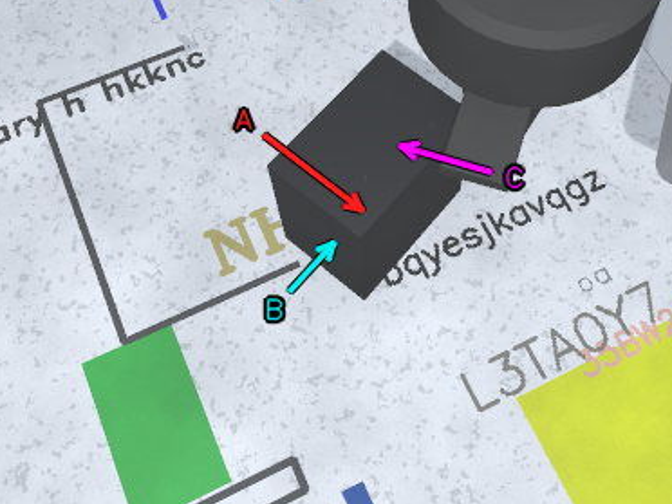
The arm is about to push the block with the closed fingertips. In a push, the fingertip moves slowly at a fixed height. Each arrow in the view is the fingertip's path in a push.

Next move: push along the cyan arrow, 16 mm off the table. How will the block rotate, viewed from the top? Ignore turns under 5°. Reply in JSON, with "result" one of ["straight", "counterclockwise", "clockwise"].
{"result": "straight"}
